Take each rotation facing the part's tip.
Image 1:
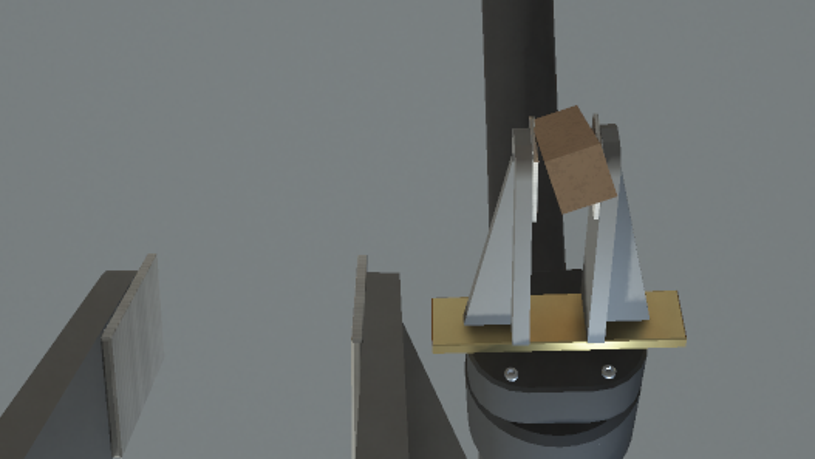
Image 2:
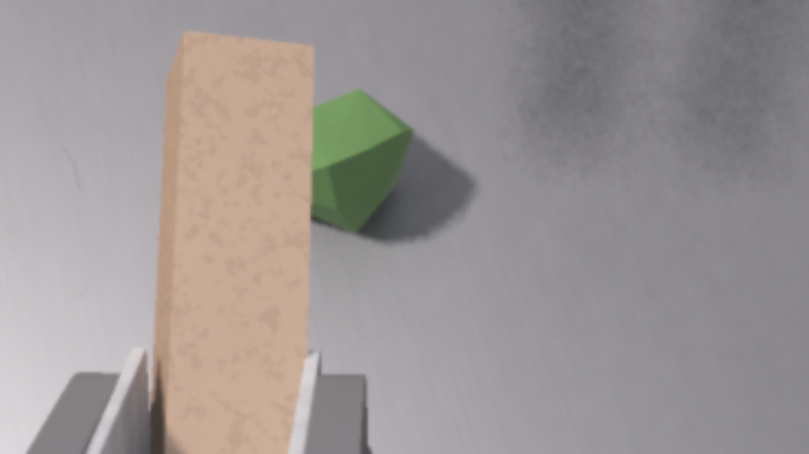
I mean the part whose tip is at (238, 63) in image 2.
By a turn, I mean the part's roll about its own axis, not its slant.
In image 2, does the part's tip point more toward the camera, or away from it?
away

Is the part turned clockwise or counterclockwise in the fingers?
counterclockwise

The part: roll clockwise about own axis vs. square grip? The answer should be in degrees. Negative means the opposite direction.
-17
